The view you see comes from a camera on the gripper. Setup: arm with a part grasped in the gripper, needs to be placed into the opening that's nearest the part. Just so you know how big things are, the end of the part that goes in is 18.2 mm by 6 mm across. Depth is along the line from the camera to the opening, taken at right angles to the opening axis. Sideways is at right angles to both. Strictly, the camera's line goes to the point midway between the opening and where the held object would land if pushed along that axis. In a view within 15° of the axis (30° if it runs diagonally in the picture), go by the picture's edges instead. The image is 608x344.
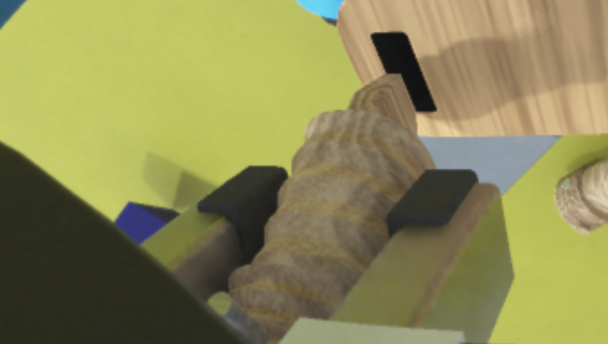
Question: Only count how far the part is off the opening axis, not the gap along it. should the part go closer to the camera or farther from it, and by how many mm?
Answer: closer to the camera, 4.1 mm
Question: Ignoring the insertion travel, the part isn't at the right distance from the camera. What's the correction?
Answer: Bring it closer to the camera.
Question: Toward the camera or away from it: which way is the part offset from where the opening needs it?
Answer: Away
